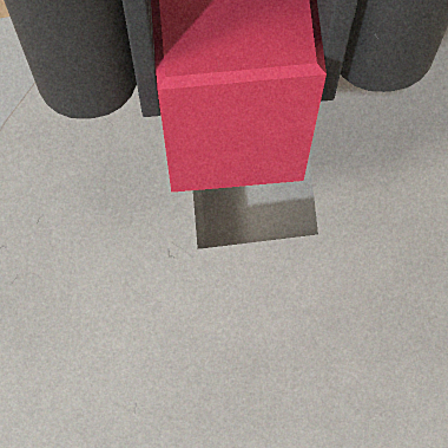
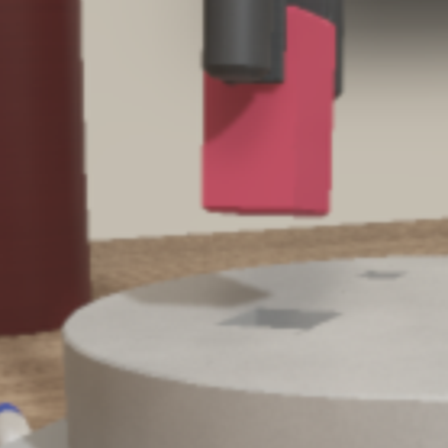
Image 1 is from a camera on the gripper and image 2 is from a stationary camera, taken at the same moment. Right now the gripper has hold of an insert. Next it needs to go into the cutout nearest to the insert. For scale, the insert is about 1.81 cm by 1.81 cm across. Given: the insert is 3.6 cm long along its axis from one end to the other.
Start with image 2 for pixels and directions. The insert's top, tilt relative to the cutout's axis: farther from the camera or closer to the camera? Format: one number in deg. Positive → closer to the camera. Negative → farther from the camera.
-8

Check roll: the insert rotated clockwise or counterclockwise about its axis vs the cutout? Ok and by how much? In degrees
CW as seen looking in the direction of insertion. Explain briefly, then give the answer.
Across its tip, its midline runs from (226, 214) to (307, 215)
Matched to the cutout, that would run from (226, 214) to (307, 215)
So it's rolled about 0°
Answer: 0°

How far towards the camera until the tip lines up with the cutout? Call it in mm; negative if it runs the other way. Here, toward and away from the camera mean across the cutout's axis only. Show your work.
Image 2: tip at (266, 214), cutout at (281, 318)
Image 1: tip at (231, 127), cutout at (251, 184)
Let g be the gap along the axis, d the offset away from image 2's camera, and s the offset to the right in image 2
s ≈ -2.1 mm
In image 2 it looks 19.2 mm out along the axis: 0.98 g + 0.18 d = 19.2
In image 1 it looks 0.4 mm across the axis (right is positive): 0.99 d + 0.13 s = 0.4
Solving: g = 19.5 mm, d = 0.7 mm
Answer: 0.7

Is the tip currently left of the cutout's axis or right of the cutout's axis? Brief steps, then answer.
Tip at (266, 214), cutout at (281, 318)
Gap along the axis ≈ 19.3 mm
Pushed straight in, it lands at (269, 318)
Its miss has a component of 11.3 px left
Scale that way ≈ 5.37 px/mm
Offset = 11.3 / 5.37 = 2.1 mm
Answer: Left

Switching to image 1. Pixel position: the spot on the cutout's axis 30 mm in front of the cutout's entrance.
(222, 114)

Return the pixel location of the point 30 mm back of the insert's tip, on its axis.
(233, 28)

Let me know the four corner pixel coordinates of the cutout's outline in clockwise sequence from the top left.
(188, 136), (305, 120), (318, 234), (197, 249)

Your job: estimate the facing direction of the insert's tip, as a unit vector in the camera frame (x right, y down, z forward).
[0.07, 0.28, 0.96]

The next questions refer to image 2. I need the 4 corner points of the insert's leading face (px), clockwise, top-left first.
(207, 212), (290, 213), (323, 217), (244, 216)

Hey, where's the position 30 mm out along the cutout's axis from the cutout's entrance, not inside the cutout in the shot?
(276, 156)

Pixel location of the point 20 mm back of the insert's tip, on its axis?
(269, 105)

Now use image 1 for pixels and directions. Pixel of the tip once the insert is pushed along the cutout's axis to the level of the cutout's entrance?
(248, 171)
